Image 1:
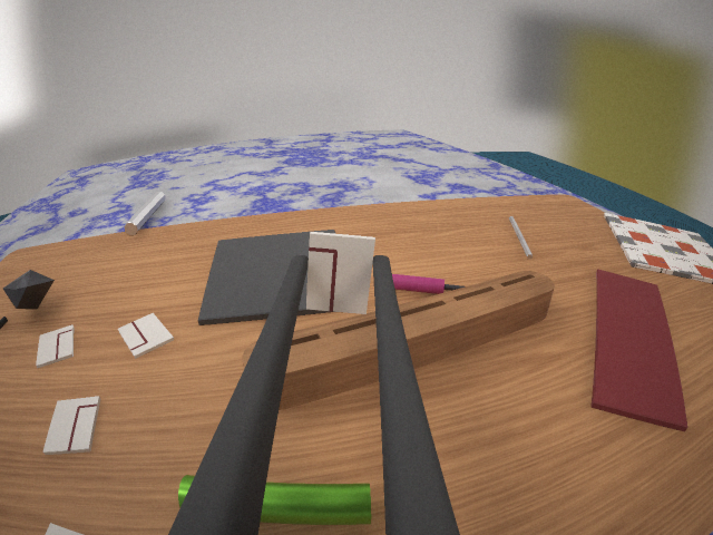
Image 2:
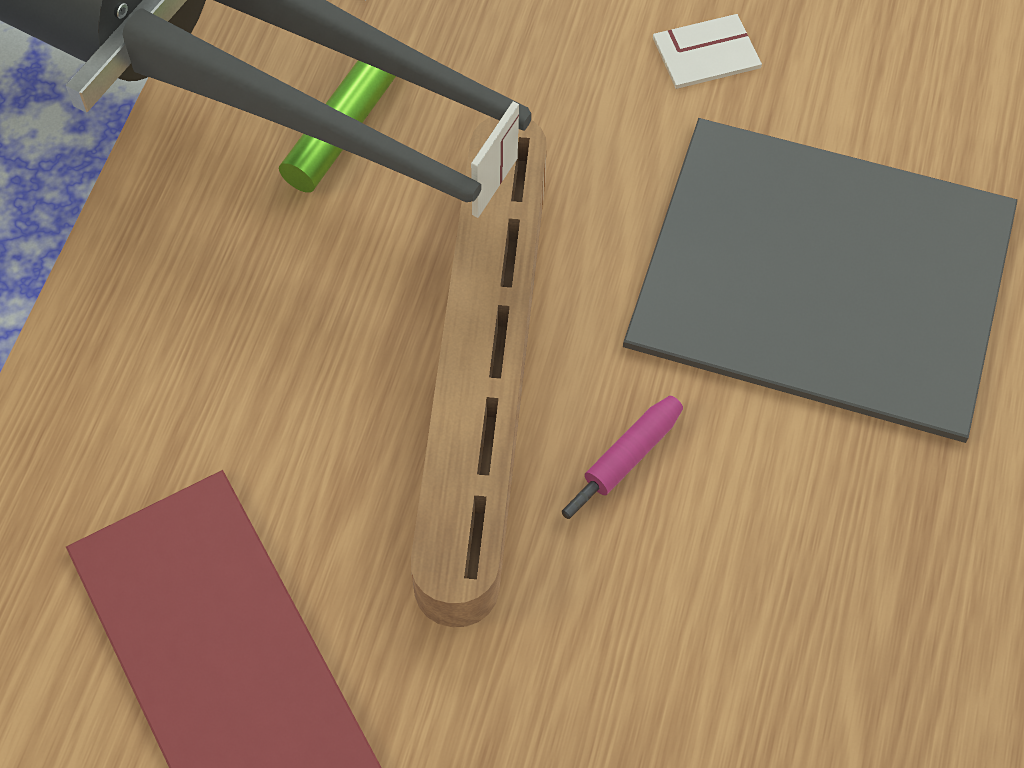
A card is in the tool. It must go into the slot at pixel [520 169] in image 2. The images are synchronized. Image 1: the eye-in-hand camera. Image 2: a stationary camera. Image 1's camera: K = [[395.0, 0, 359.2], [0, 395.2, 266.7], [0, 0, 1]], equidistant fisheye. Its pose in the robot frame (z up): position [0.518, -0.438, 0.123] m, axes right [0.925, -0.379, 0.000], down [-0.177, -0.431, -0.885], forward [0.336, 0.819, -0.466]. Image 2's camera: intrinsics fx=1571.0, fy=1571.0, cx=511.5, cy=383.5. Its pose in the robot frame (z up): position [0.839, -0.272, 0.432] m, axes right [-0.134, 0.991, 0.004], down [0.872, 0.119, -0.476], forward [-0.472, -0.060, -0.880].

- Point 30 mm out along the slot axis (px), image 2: [521, 110]

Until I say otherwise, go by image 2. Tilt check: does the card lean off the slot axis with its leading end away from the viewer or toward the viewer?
Away

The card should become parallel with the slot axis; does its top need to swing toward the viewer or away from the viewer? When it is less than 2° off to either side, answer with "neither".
Away
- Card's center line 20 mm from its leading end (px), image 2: [495, 154]

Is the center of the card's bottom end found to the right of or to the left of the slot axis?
Left

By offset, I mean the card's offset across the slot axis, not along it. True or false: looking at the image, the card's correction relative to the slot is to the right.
True

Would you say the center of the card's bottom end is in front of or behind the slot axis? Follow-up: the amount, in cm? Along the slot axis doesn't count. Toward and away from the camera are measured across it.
1.79 cm in front

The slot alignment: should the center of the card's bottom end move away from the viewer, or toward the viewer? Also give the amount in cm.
1.79 cm away
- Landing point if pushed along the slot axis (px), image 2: [495, 215]
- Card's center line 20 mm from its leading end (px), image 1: [340, 265]
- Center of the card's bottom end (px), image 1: [336, 310]

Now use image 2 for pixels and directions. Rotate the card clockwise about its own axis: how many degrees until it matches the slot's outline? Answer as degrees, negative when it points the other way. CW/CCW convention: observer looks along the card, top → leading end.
-24

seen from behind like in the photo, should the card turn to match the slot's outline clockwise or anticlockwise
anticlockwise
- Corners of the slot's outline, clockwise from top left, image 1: [260, 347], [318, 333], [320, 338], [262, 352]
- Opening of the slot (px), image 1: [291, 343]
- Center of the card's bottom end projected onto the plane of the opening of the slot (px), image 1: [337, 340]
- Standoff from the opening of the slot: 1.53 cm
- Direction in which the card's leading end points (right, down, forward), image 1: [-0.10, 0.91, 0.40]
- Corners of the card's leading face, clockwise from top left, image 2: [511, 155], [517, 158], [478, 218], [472, 215]
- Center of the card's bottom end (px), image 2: [494, 186]
